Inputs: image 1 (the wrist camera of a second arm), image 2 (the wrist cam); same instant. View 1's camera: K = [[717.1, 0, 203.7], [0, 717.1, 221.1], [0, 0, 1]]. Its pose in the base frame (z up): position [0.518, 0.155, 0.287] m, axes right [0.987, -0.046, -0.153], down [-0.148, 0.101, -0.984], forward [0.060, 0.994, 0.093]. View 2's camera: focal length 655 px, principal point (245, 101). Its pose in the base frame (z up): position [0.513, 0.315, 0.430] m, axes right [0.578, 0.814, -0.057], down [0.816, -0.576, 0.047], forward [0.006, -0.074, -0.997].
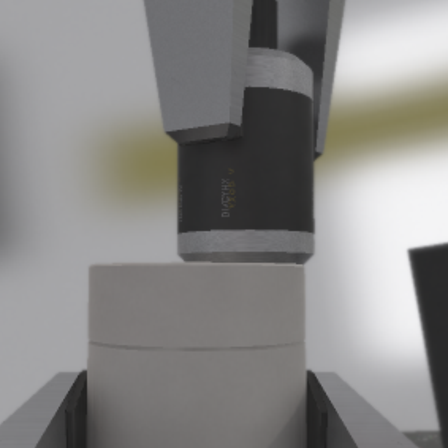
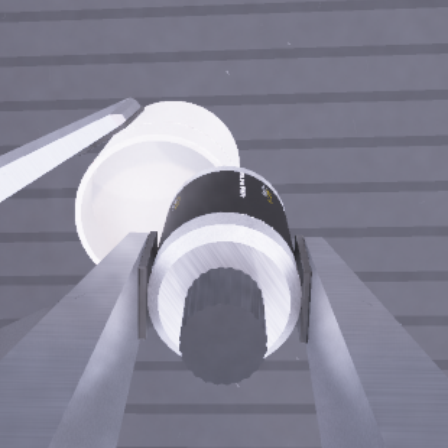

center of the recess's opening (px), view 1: (197, 264)
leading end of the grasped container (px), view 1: (245, 265)
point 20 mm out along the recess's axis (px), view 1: (197, 147)
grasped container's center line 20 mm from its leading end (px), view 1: (245, 158)
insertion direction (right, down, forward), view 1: [0.00, 1.00, -0.08]
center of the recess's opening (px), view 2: (157, 215)
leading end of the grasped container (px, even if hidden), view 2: (226, 219)
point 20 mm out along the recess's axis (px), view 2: (145, 253)
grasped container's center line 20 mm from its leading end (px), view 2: (225, 257)
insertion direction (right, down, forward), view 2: [-0.02, -0.18, 0.98]
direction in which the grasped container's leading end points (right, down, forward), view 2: [-0.02, -0.18, 0.98]
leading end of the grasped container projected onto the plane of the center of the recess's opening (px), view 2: (226, 219)
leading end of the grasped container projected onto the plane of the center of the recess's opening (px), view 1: (245, 266)

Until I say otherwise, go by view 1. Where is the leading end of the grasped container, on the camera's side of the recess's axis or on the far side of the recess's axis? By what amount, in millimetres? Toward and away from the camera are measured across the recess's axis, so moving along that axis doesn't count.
12.2 mm to the far side

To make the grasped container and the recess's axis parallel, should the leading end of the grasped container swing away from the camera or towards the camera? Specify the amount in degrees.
0°

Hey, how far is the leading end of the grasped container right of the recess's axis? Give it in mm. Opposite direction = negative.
8.5

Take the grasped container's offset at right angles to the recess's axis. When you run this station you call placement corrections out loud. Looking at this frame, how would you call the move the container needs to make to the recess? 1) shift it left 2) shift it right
1

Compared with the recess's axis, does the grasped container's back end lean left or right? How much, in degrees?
0°

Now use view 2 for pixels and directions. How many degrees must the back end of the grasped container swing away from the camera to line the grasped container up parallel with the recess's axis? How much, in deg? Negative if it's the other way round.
0
